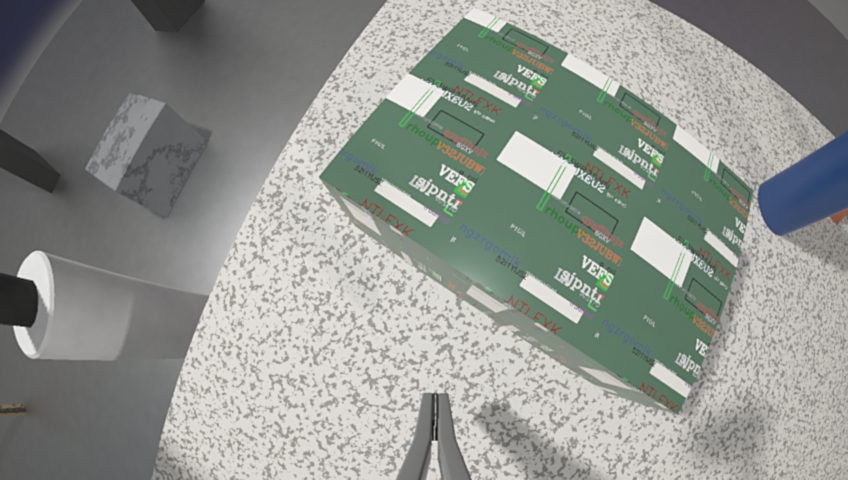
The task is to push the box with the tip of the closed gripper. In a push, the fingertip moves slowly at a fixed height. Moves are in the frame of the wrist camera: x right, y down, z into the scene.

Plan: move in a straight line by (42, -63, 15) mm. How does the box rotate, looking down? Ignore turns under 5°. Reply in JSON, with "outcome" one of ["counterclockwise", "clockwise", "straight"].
{"outcome": "straight"}

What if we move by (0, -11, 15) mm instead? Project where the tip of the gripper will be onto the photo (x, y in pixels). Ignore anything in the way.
(434, 367)

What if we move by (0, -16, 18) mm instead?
(434, 353)

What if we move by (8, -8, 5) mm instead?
(454, 380)

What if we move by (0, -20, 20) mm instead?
(434, 345)

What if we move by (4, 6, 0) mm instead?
(445, 416)

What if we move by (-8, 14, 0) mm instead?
(415, 433)
